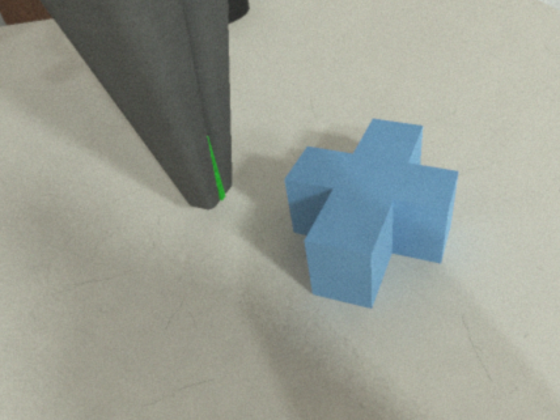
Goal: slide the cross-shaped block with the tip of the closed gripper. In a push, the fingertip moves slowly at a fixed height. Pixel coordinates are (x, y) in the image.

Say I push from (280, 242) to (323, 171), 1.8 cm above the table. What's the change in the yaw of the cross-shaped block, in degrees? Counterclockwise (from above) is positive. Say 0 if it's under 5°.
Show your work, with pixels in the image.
In the image, it goes mostly up.
The center of mass is at (372, 203). Projected to the push's height, it's at (372, 197).
The push's line passes left of the center of mass.
Pushing up, left of the center of mass, turns it clockwise.
Answer: -37
